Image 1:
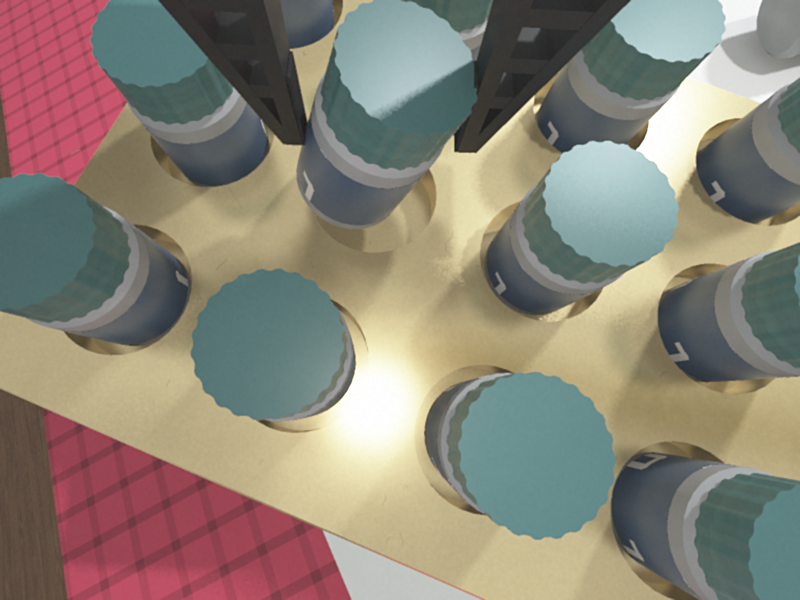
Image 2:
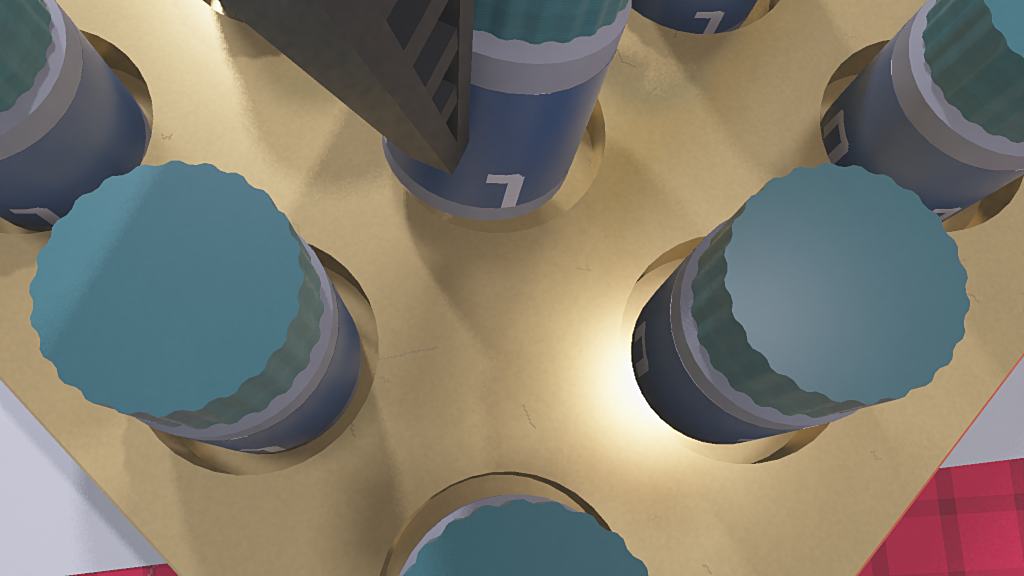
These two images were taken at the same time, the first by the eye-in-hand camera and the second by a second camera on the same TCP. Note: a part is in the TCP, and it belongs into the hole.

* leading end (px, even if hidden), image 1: [348, 182]
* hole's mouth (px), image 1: [374, 193]
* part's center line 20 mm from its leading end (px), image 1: [369, 141]
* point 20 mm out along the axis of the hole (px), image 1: [374, 152]
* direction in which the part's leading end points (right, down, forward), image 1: [-0.31, 0.22, 0.93]
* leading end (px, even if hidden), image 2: [475, 151]
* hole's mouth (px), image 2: [496, 128]
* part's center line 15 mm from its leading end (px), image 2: [492, 74]
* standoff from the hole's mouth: 4.6 mm
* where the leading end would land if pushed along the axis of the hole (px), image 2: [475, 164]
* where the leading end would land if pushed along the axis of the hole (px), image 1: [349, 190]
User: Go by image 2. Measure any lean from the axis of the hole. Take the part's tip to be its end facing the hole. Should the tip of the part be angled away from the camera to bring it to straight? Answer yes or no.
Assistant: yes
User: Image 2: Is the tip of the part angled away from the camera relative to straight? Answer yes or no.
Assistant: no
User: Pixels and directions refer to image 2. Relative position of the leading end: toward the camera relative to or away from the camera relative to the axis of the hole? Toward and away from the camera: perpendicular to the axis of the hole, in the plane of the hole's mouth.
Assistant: toward
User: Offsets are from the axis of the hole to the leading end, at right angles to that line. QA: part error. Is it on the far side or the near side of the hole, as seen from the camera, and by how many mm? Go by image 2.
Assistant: Near side, 6.1 mm
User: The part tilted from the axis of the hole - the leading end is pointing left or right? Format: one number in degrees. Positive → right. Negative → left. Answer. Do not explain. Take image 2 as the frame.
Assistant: -6
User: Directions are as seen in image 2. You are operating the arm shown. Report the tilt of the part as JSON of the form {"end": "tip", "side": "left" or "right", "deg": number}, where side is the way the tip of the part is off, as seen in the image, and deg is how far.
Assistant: {"end": "tip", "side": "left", "deg": 6}
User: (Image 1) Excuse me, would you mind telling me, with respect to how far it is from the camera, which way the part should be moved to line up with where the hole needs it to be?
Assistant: Nearer the camera
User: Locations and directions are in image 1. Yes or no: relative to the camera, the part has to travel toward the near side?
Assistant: Yes
